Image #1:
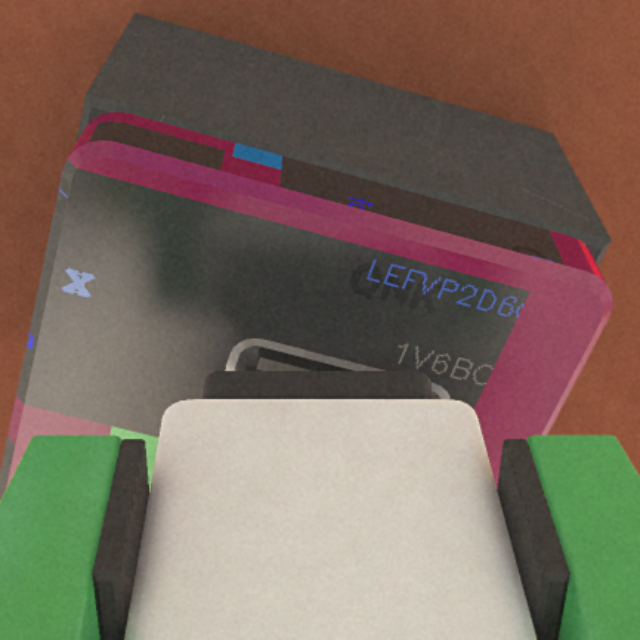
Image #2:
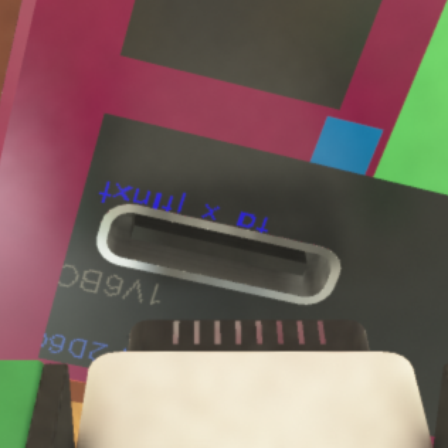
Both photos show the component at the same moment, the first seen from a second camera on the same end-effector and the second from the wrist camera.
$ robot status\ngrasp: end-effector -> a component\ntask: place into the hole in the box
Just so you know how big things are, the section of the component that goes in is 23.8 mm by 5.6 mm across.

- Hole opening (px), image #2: (220, 255)
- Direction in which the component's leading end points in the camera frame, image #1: [0.00, -0.45, 0.89]
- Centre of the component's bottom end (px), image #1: (316, 390)
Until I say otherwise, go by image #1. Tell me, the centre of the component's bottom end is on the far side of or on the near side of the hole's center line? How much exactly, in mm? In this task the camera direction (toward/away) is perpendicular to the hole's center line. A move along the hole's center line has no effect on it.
5.3 mm to the near side
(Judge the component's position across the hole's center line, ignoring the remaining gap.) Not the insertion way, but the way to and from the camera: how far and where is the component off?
5.3 mm too close to the camera
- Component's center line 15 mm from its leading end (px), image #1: (321, 494)
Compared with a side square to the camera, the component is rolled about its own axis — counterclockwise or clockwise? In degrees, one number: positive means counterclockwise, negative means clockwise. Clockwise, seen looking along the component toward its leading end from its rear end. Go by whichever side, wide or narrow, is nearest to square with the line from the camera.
-3
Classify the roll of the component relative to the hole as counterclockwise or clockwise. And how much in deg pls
16° counterclockwise
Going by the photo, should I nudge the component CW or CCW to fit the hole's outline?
Nudge it 16° CW.
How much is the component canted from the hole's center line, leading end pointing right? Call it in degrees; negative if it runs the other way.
-2
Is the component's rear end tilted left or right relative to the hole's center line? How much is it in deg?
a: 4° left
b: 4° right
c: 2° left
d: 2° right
d
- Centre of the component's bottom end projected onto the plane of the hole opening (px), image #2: (243, 295)
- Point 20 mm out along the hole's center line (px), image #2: (228, 388)
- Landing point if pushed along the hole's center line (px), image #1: (316, 349)
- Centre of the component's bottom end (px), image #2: (247, 340)
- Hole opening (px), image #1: (338, 388)
